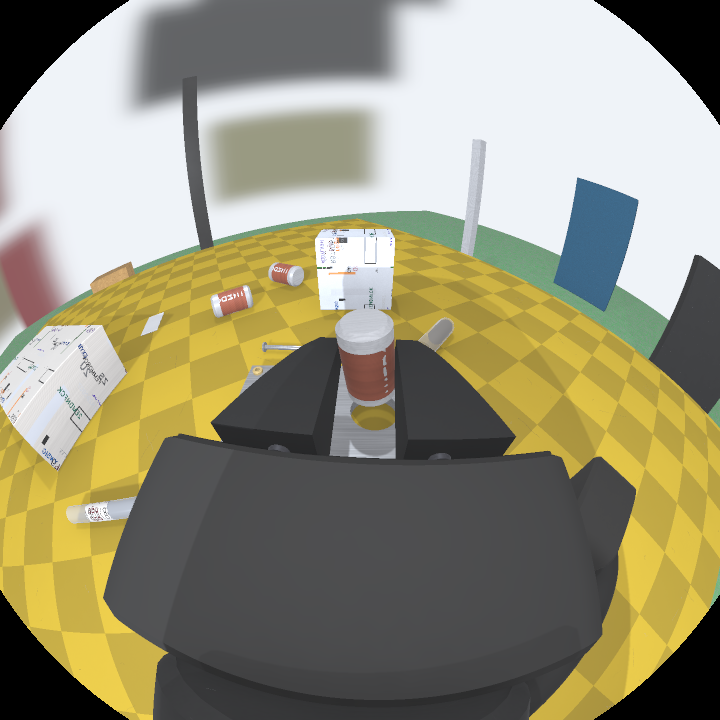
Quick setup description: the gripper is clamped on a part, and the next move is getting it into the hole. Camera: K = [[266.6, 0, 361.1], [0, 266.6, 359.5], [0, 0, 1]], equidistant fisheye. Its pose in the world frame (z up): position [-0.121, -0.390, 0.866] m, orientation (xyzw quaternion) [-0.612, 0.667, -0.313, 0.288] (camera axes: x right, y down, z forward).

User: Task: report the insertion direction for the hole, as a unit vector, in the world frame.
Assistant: [0.00, 0.00, -1.00]

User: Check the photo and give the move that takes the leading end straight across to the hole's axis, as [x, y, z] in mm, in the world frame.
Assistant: [-0.7, -1.4, 0.0]

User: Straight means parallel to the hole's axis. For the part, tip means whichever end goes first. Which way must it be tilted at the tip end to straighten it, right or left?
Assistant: left

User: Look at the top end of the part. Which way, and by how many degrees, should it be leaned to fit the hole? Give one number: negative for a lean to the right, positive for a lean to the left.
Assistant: -6°

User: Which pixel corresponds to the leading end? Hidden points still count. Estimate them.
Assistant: (372, 391)

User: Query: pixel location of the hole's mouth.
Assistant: (374, 410)

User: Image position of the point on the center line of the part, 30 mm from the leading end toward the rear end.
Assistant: (365, 333)

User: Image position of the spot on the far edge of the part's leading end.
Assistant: (372, 377)

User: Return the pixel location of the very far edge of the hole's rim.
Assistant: (375, 392)

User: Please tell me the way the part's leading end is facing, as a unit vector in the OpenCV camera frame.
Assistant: [0.11, 0.76, 0.64]

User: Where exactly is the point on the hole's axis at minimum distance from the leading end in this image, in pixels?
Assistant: (375, 392)

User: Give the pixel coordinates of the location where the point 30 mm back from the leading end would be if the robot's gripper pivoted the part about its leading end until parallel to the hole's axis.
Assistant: (374, 332)

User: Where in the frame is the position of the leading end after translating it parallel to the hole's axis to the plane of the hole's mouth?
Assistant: (371, 409)
